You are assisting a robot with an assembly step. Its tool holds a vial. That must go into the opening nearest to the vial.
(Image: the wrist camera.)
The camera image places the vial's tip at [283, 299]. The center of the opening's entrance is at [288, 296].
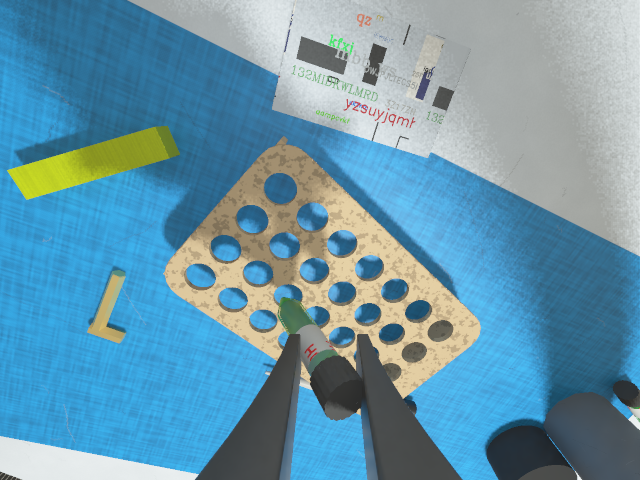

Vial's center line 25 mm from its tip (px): [301, 327]
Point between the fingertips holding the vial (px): [328, 349]
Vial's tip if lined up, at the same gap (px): [287, 305]

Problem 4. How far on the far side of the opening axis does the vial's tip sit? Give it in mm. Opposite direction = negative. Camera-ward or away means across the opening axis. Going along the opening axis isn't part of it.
-2.9

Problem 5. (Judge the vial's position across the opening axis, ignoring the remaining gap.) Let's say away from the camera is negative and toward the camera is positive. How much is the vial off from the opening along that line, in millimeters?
+2.9 mm
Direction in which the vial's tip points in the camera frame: [-0.42, -0.31, 0.85]

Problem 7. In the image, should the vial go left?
No
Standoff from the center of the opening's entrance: 7.5 mm
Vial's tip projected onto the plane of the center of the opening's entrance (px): [284, 291]

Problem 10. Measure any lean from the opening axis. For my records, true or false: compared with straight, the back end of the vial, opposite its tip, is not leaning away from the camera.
True

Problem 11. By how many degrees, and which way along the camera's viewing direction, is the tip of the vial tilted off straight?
4° away from the camera

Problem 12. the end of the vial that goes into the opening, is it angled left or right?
left
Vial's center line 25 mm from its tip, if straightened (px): [280, 332]
